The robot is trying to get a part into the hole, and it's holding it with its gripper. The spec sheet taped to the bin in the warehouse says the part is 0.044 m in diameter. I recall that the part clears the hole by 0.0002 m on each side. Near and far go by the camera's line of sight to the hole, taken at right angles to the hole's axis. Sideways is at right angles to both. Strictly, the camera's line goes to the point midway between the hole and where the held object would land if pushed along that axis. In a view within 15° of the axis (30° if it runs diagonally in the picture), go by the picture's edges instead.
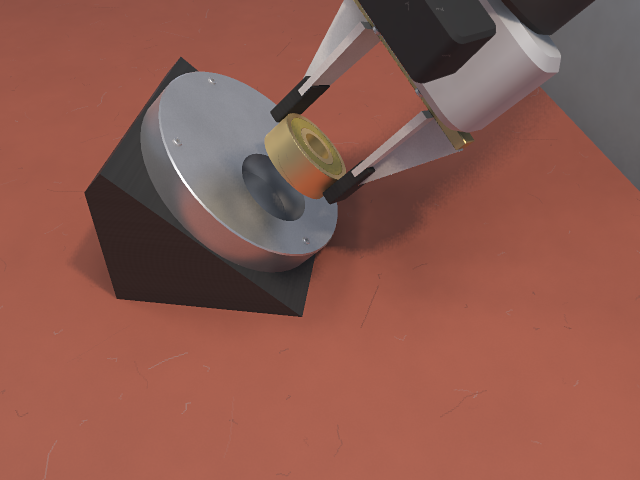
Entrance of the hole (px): (274, 186)
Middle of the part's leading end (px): (295, 165)
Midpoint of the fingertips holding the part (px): (307, 156)
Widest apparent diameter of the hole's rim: 80 px
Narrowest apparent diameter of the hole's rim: 45 px
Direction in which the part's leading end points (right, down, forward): [-0.71, 0.56, 0.42]
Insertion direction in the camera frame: [-0.66, 0.51, 0.56]
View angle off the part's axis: 68 degrees
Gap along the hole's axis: 21.3 mm
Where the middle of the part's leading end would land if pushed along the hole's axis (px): (270, 187)
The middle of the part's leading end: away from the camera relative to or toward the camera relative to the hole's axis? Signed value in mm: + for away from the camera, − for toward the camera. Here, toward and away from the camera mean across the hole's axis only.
-3.5
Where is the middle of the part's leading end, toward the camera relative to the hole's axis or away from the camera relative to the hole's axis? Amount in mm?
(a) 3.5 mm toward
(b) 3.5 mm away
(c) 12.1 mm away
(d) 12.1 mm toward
a
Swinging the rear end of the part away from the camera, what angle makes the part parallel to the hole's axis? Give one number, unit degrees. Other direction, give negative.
-9
